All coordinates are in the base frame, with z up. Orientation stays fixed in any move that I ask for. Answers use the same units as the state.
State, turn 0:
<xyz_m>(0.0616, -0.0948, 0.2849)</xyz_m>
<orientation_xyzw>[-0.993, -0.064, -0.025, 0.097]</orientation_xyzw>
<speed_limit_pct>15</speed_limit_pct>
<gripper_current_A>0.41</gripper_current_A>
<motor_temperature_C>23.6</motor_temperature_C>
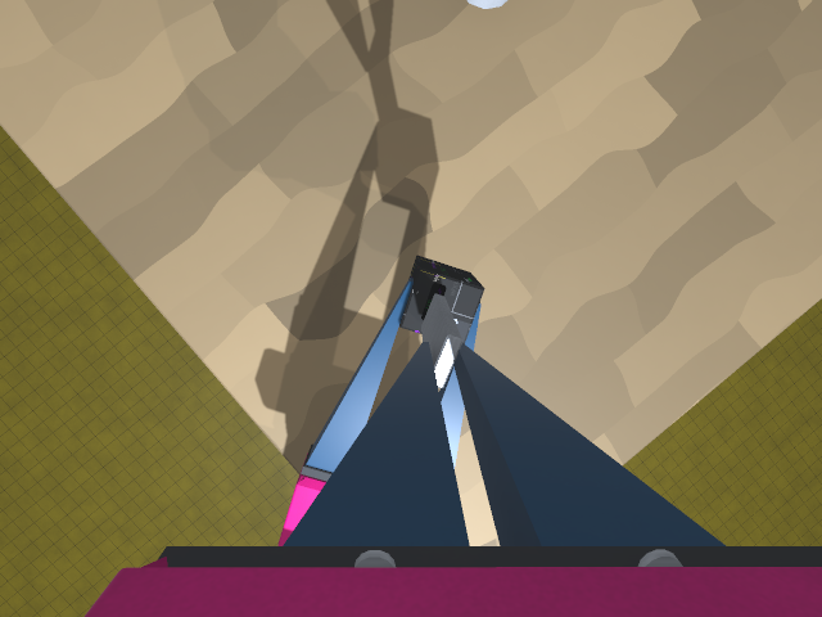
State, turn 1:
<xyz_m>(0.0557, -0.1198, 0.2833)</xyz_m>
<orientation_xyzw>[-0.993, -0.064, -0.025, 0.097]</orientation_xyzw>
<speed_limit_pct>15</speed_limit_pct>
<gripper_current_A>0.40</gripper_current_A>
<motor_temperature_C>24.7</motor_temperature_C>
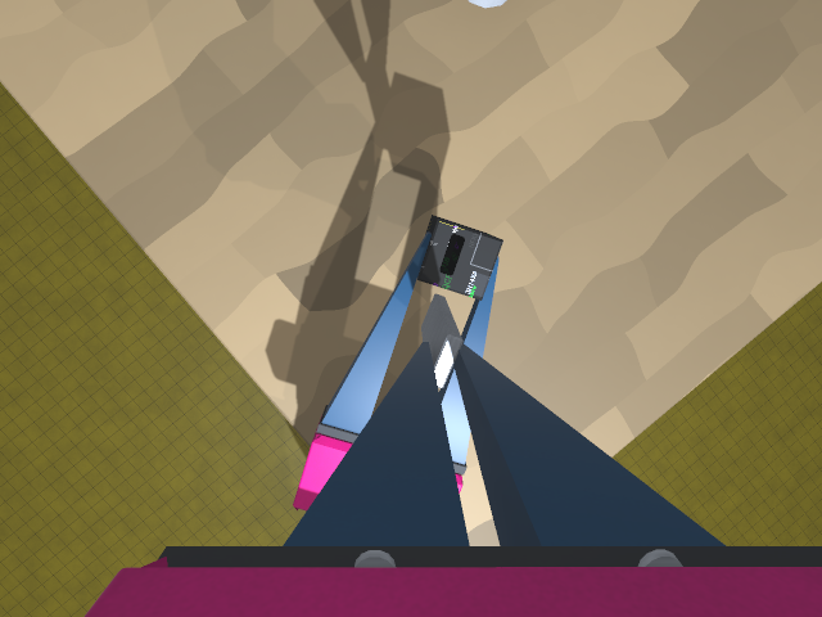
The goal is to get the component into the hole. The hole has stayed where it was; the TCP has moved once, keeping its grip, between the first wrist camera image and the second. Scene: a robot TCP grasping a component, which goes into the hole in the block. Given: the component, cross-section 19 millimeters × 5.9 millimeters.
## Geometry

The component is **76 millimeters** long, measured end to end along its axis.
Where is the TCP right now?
(0.0557, -0.1198, 0.2833)
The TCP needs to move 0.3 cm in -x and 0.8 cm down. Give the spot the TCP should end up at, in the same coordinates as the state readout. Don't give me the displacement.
(0.0527, -0.1198, 0.2753)
